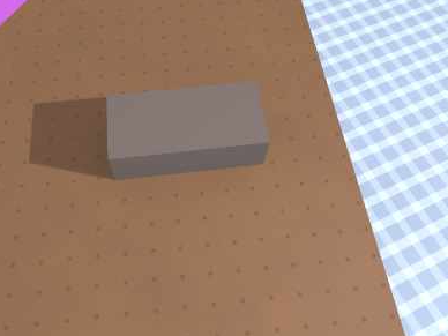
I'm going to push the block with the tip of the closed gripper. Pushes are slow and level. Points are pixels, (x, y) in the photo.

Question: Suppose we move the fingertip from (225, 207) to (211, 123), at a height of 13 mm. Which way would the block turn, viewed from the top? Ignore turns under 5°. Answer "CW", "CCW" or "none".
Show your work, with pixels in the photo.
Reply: In the photo, it goes mostly up.
The center of mass is at (186, 130).
The push's line passes right of the center of mass.
Pushing up, right of the center of mass, turns it counterclockwise.
Answer: CCW
